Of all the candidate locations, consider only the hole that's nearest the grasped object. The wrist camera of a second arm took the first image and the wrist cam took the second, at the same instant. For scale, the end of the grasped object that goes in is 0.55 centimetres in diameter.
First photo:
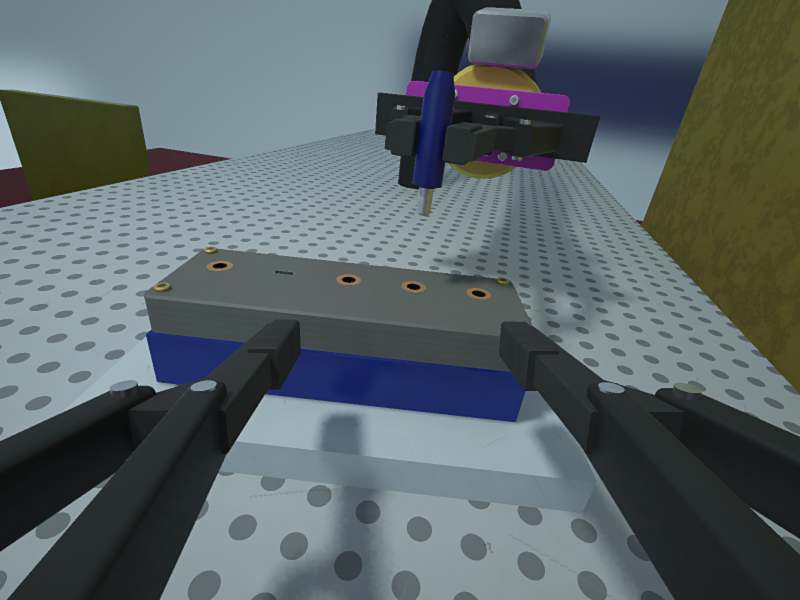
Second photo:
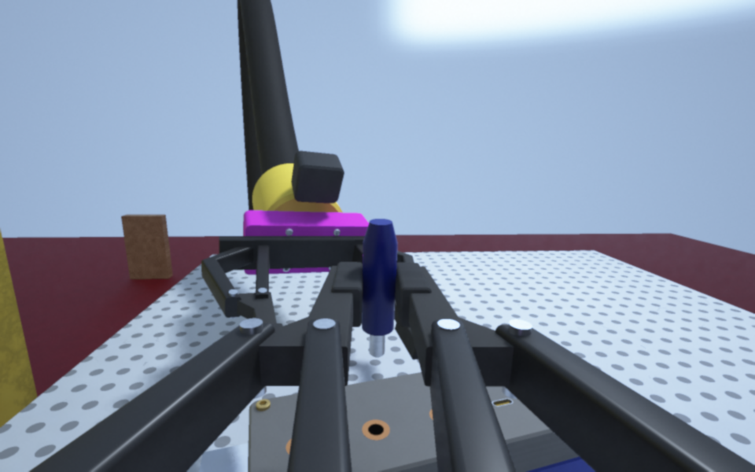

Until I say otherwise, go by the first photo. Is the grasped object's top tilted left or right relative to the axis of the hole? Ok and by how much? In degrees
right, 1 degree
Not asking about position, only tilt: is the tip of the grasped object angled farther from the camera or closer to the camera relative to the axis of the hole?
closer
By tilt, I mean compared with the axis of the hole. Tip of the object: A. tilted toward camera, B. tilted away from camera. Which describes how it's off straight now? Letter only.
A
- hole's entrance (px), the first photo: (413, 286)
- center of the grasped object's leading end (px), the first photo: (422, 214)
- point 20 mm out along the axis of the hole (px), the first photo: (419, 241)
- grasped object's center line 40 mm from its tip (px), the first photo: (439, 99)
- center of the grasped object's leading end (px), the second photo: (376, 354)
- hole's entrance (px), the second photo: (375, 429)
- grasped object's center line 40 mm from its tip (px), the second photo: (380, 247)
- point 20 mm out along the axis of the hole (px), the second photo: (376, 381)
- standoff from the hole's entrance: 31.0 mm
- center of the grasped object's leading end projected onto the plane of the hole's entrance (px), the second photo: (375, 429)
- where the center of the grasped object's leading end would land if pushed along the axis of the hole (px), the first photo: (413, 286)
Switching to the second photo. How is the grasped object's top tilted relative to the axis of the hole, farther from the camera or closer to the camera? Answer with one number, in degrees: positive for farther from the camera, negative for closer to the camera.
-6
